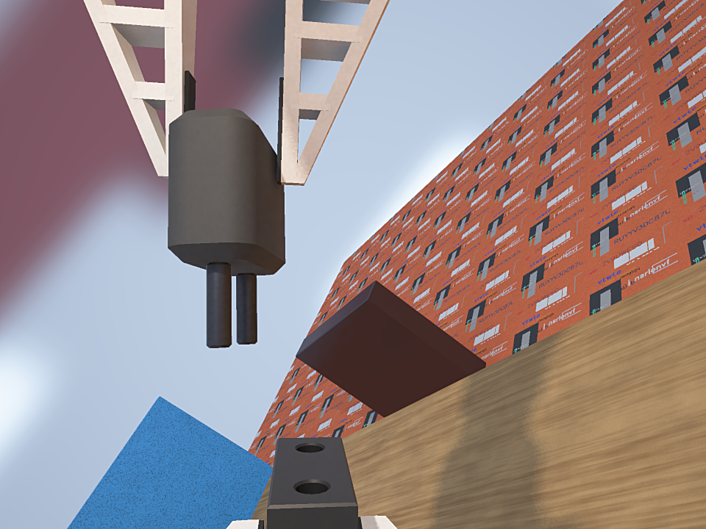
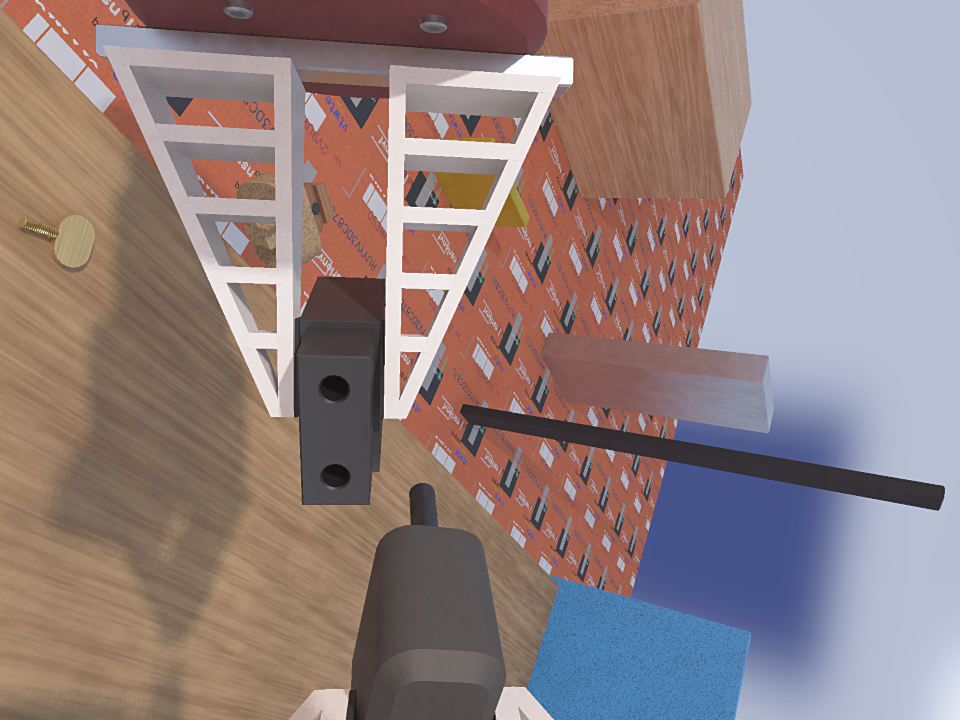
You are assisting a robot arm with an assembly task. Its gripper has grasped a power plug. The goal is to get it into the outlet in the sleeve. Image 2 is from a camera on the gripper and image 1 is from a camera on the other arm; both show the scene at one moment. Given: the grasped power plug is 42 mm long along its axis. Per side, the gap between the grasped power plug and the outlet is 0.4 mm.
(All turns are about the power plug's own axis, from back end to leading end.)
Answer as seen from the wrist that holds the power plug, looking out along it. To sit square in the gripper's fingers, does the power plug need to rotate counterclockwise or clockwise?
Counterclockwise
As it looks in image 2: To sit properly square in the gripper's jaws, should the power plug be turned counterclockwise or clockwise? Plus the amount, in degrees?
Counterclockwise, 9°
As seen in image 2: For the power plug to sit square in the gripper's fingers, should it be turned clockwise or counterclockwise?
Counterclockwise
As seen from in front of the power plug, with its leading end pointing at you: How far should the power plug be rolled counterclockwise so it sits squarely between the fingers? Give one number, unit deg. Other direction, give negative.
-9
